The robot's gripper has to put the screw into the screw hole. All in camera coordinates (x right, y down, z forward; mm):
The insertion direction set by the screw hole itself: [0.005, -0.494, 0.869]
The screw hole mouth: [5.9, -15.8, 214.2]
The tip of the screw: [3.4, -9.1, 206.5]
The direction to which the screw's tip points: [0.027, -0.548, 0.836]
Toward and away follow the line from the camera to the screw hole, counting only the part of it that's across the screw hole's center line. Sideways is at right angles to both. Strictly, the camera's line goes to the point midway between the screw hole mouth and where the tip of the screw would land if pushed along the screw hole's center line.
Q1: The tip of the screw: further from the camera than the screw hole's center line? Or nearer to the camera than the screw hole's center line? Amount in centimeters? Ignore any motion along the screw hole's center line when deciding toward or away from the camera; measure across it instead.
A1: 0.19 cm further
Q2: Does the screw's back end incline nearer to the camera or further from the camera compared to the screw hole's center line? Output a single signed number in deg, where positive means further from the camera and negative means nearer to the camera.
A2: 4
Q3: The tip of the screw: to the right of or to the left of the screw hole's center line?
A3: left
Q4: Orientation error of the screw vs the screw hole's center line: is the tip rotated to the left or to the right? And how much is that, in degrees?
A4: 1° right
